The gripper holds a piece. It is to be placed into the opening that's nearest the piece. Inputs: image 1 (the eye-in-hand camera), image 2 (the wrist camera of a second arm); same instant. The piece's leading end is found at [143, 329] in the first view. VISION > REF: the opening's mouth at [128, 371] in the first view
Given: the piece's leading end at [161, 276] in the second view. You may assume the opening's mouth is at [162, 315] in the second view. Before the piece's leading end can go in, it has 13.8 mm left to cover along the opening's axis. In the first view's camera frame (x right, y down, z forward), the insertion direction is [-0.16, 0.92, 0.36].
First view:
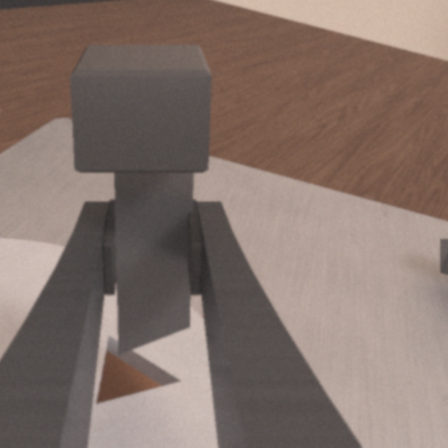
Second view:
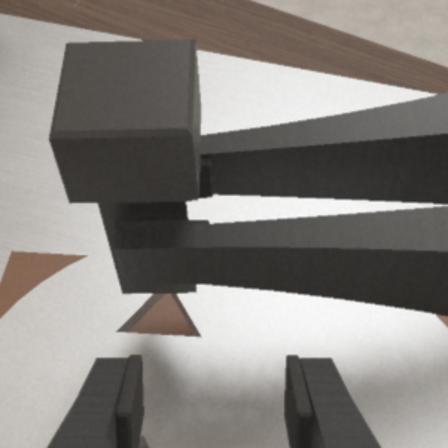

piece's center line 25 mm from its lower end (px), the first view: [143, 236]
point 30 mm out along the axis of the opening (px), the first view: [147, 271]
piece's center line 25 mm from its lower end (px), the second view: [150, 217]
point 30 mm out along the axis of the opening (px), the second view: [156, 236]
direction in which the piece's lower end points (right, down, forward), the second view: [0.05, 0.57, 0.82]
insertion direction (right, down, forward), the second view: [0.00, 0.69, 0.73]
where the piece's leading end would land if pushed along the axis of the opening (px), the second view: [163, 310]
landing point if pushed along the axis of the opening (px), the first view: [135, 373]
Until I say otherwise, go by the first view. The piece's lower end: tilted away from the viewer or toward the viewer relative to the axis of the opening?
toward
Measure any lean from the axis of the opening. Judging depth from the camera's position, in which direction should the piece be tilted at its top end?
Toward the camera's position
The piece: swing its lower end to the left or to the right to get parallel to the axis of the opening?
left
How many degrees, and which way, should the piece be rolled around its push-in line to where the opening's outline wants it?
3.5° clockwise.
